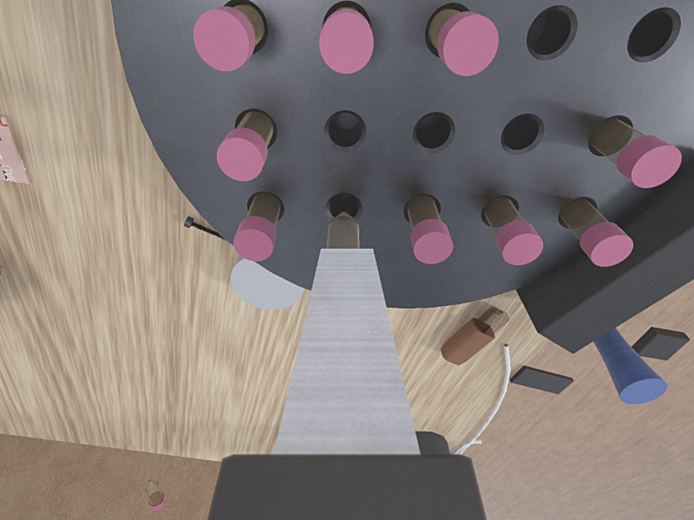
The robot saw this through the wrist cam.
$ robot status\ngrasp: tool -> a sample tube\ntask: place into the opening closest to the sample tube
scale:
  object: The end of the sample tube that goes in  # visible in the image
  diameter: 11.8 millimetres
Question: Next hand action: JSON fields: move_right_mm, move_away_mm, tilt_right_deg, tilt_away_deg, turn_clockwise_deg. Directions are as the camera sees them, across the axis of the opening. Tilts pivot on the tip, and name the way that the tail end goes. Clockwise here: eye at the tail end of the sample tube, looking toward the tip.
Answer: {"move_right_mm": 0.0, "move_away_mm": 0.2, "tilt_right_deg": 0, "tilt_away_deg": 0, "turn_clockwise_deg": 0}
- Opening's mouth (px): x=344, y=209
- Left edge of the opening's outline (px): x=328, y=209
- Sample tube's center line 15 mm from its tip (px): x=343, y=235
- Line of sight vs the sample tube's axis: 31°
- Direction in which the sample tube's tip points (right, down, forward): [0.00, -0.61, 0.80]
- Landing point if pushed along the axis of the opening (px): x=343, y=208
